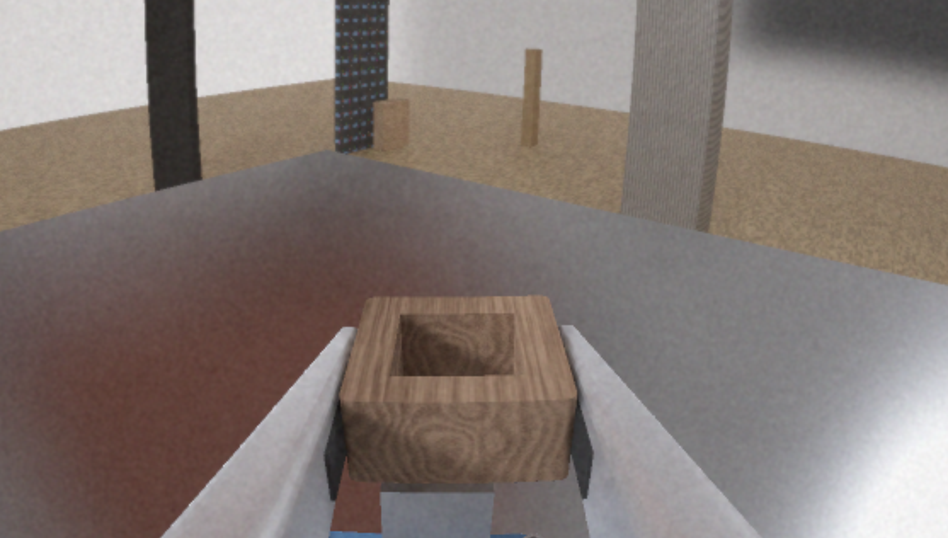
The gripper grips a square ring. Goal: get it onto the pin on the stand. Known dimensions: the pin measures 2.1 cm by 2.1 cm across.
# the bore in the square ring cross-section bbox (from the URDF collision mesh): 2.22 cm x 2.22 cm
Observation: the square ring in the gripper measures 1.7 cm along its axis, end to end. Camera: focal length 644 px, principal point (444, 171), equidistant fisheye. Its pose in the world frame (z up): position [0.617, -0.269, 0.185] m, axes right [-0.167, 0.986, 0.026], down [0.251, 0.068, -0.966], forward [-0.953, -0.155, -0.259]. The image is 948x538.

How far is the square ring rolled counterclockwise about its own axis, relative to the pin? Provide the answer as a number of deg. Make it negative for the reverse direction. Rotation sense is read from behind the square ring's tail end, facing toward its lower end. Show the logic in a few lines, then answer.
Across its lower end, its midline runs from (361, 418) to (555, 417)
Matched to the pin, that would run from (361, 420) to (555, 415)
So it's rolled about 2° clockwise
Answer: -2
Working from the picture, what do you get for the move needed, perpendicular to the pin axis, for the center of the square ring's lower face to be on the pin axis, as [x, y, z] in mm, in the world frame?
[0.4, -3.9, 0.0]
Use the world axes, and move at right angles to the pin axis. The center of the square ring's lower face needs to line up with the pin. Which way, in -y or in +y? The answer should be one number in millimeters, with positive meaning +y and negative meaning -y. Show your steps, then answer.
Move right ≈ -3.9 mm, along [-0.14, 0.99, 0.00]
Move away from the camera ≈ 0.1 mm, along [-0.99, -0.14, 0.00]
y: -3.9 × 0.99 + 0.1 × -0.14 = -3.9 mm
Answer: -3.9
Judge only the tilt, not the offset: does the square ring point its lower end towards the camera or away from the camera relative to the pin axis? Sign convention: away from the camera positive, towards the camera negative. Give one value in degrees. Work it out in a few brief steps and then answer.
If it were straight, the square ring would be seen about 53° from end-on
It's seen about 53° from end-on
Its tail end leans 53 - 53 = 0°
Answer: 0
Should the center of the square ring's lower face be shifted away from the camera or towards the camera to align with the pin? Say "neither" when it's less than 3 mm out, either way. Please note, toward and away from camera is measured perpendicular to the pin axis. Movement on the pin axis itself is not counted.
neither
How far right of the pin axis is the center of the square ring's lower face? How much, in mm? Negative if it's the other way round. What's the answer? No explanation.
3.9
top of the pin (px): (436, 457)
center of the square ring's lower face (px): (458, 419)
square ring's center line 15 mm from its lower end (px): (458, 353)
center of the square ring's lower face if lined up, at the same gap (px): (438, 418)
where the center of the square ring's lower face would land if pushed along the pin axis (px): (456, 458)
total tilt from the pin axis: 2°
